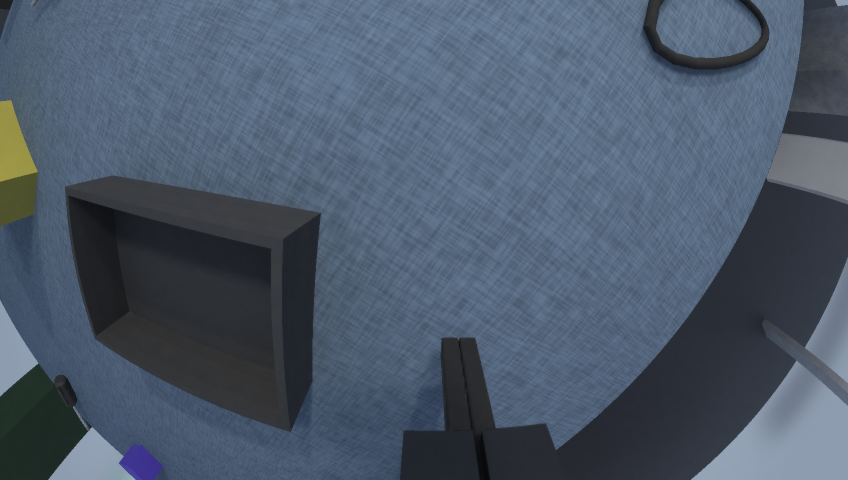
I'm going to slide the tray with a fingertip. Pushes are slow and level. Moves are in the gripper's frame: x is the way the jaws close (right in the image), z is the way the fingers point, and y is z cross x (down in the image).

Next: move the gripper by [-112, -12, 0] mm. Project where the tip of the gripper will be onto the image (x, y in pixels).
[201, 303]

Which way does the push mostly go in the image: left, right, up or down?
left

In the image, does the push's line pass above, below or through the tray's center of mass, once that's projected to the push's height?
Through it

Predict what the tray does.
It slides along with almost no turn.

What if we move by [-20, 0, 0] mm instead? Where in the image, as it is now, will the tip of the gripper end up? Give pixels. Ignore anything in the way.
[404, 345]

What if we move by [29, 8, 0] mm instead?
[526, 359]

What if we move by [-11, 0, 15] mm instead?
[429, 325]
